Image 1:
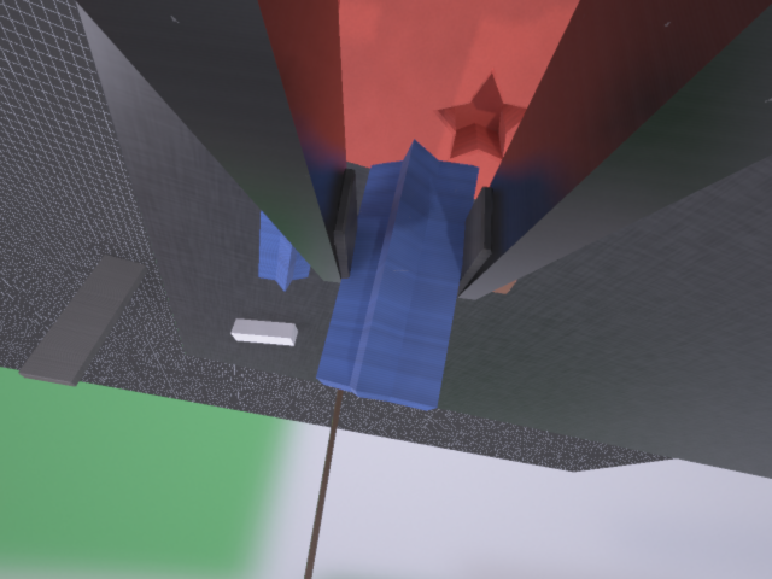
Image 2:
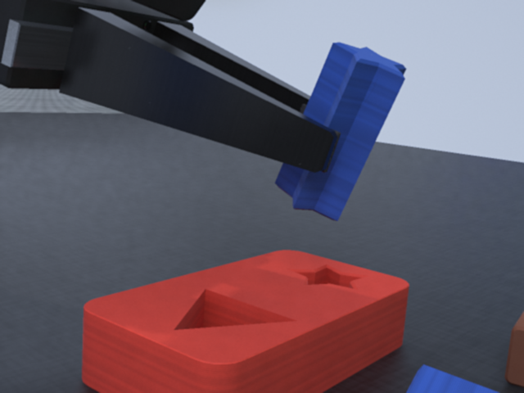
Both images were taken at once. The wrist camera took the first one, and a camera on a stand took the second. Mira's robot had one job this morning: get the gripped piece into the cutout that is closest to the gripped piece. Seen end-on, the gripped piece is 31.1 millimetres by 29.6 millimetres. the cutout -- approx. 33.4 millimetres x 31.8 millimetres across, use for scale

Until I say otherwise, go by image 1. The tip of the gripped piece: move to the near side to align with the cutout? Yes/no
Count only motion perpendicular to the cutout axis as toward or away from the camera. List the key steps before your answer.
Image 1: tip at (426, 173), cutout at (482, 126)
Image 2: tip at (309, 201), cutout at (328, 276)
Let g be the gap along the axis, d the offset away from image 1's camera, and s the offset to the right in image 1
s ≈ -18.3 mm
In image 1 it looks 8.7 mm out along the axis: 0.51 g + 0.85 d + 0.11 s = 8.7
In image 2 it looks 29.8 mm out along the axis: 0.96 g - 0.02 d + 0.29 s = 29.8
Solving: g = 36.4 mm, d = -9.2 mm
=> No
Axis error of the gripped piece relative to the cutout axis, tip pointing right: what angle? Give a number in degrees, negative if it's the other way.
11
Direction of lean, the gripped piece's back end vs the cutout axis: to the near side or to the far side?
Far side
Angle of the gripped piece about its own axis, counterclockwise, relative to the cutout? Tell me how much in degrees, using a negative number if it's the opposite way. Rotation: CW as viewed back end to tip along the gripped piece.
11
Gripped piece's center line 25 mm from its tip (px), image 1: (409, 252)
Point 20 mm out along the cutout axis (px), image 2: (332, 232)
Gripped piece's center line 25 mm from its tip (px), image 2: (333, 148)
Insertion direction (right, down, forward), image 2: [-0.07, 0.98, 0.18]
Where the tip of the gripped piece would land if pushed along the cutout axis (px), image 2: (302, 285)
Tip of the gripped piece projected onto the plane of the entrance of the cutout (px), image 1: (429, 109)
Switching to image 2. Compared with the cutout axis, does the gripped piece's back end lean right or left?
Right
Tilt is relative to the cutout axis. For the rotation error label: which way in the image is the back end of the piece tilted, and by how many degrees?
Right, 18°
